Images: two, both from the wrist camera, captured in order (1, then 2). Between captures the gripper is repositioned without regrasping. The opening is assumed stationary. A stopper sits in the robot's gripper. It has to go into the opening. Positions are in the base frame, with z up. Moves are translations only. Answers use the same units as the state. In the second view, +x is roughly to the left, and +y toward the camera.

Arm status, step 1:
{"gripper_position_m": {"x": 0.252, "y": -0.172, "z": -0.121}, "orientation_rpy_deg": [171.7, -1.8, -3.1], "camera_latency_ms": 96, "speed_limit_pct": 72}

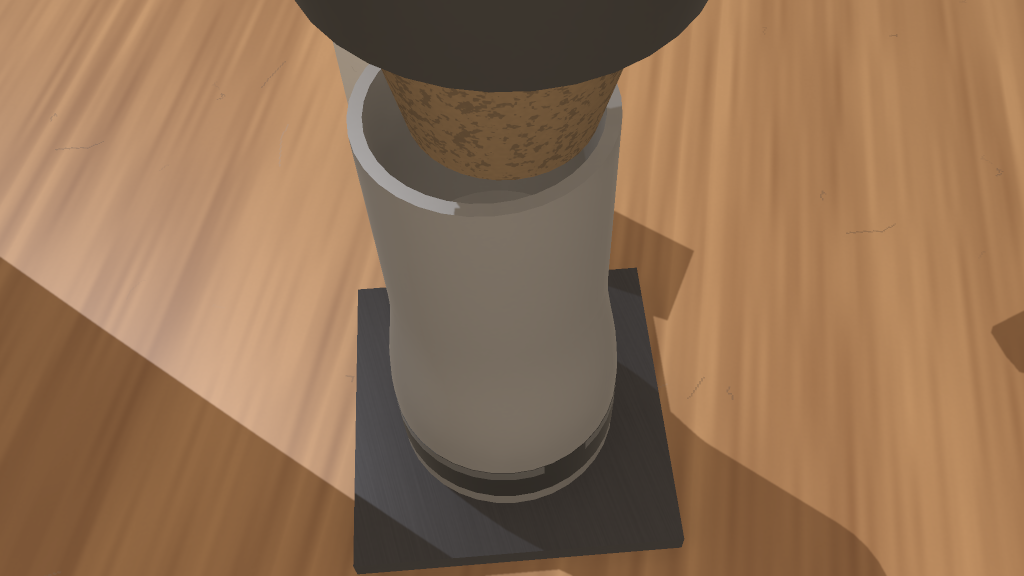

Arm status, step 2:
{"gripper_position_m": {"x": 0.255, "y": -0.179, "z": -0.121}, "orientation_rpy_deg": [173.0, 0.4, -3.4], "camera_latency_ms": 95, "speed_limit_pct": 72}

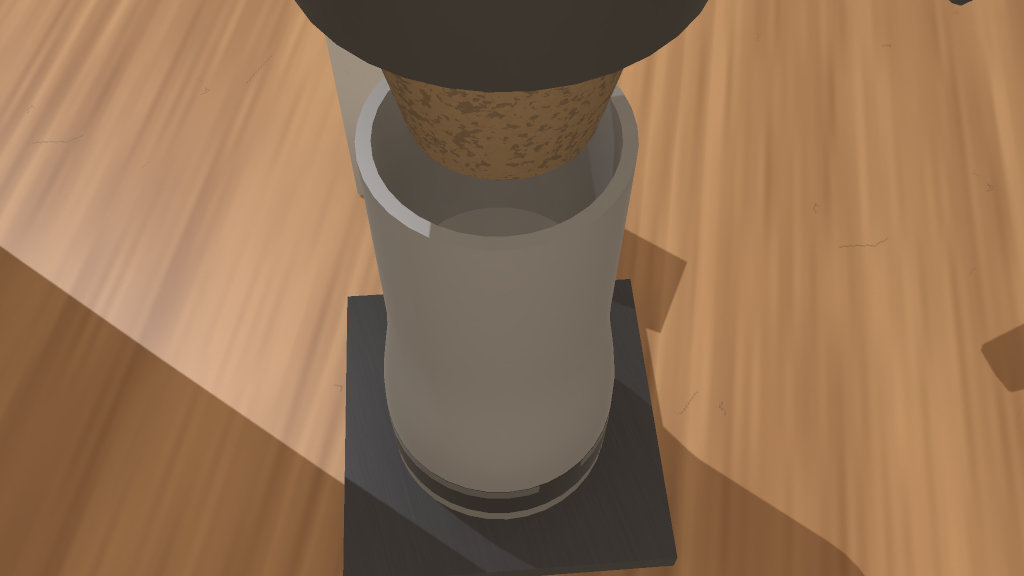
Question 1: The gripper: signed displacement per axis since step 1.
{"x": 0.003, "y": -0.007, "z": 0.000}
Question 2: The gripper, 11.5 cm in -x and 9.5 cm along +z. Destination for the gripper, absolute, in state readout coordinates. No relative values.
{"x": 0.140, "y": -0.179, "z": -0.026}
